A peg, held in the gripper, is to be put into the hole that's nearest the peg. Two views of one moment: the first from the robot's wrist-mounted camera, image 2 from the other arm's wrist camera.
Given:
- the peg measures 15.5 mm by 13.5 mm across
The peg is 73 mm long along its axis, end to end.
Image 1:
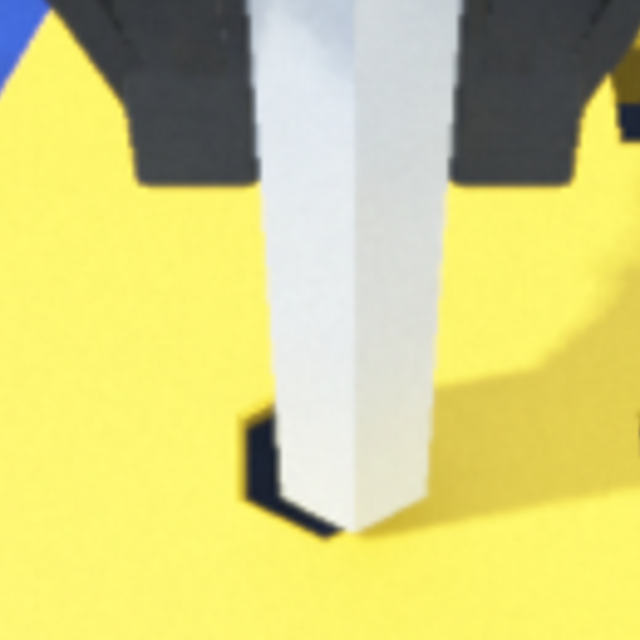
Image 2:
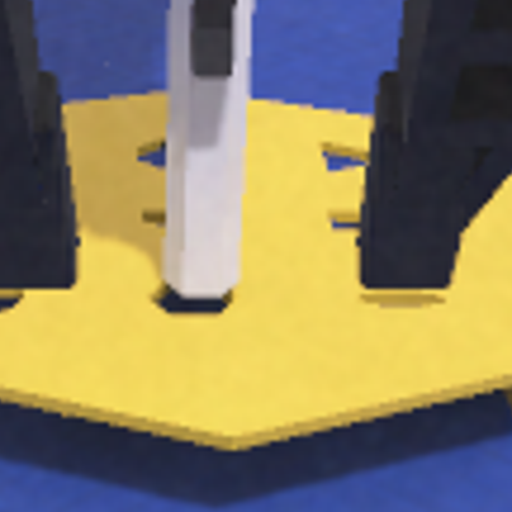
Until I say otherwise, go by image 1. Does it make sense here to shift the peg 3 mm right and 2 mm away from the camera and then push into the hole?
No. That move goes the wrong way. Roll the peg 2° counterclockwise, as seen from its top. Shift the peg 3 mm left and 2 mm away from the camera. Then guide it straight in.
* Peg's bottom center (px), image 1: (354, 459)
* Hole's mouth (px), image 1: (323, 454)
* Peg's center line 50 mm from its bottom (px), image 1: (354, 135)
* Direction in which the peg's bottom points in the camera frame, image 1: [0.00, 0.51, 0.86]
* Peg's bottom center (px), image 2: (201, 281)
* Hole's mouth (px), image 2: (192, 296)
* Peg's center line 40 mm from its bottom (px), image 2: (207, 94)
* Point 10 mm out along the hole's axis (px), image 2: (193, 252)
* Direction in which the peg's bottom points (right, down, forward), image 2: [-0.04, 0.85, 0.53]
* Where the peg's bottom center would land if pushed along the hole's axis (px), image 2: (200, 290)
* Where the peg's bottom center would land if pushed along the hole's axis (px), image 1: (354, 470)

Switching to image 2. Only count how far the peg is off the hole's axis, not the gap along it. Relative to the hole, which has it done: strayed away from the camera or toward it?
away
